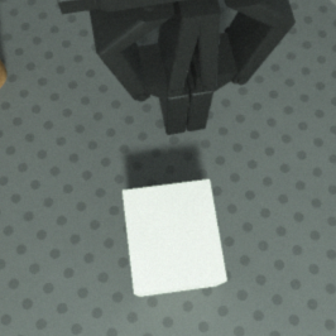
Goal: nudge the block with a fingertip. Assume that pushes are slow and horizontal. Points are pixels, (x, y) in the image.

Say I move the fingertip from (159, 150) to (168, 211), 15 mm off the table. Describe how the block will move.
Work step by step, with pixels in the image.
In the image, it goes mostly down.
The center of mass is at (172, 241).
The push's line passes through the center of mass.
Pushing down, through the center of mass, slides it with almost no turn.
Answer: It slides along with almost no turn.
